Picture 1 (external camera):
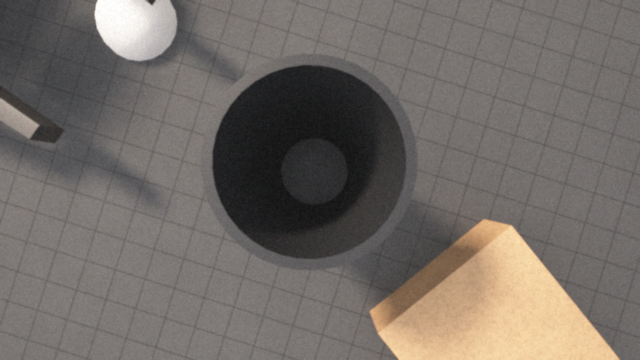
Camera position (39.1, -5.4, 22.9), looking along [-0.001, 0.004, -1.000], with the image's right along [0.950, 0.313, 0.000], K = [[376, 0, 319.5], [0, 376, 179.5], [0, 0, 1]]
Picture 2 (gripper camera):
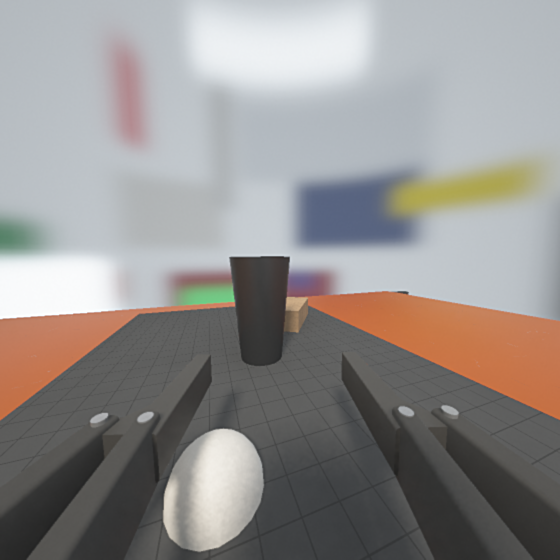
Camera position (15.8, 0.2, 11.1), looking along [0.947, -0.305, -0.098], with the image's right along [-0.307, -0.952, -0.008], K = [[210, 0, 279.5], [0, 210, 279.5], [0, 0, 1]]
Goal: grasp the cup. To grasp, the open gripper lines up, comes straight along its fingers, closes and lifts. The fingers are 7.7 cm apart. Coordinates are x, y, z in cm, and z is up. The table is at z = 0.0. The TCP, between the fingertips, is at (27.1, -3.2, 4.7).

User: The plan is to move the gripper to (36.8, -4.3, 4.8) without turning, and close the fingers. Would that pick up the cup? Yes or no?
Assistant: No

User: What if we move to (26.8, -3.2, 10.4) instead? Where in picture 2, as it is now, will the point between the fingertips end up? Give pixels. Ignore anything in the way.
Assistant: (277, 271)

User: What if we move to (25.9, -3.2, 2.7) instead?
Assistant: (284, 414)
